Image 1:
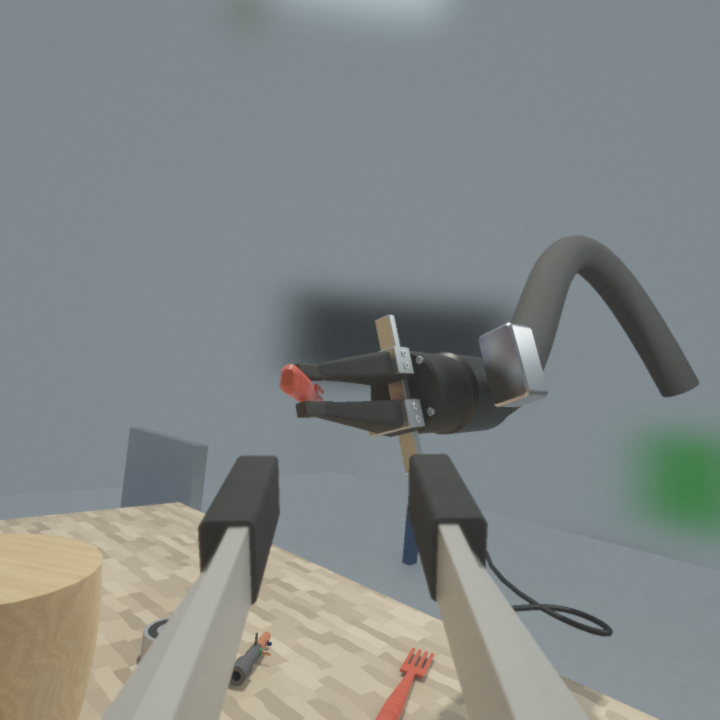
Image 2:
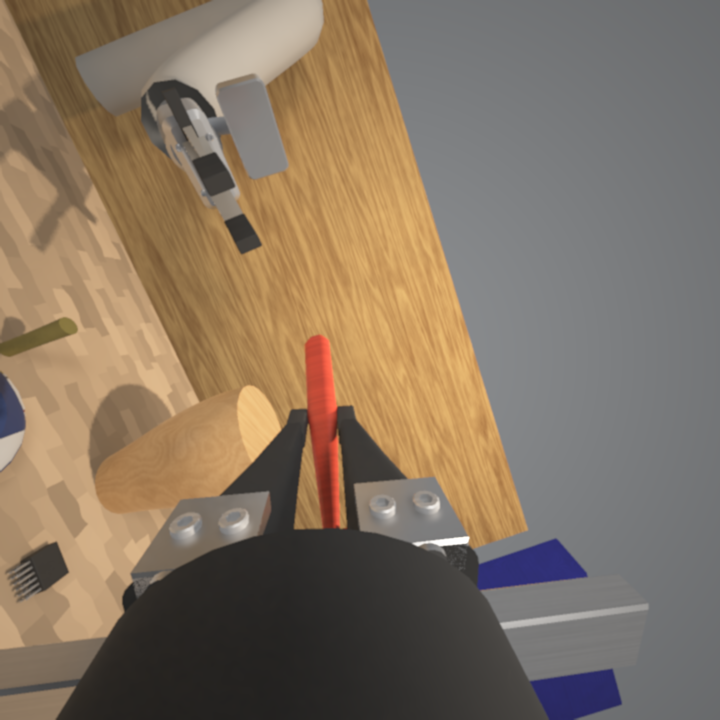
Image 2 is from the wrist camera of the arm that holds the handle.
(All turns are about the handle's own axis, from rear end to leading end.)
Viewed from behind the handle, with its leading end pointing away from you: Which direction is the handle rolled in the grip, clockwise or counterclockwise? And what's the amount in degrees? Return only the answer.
counterclockwise, 16°
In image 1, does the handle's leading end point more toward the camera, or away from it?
toward
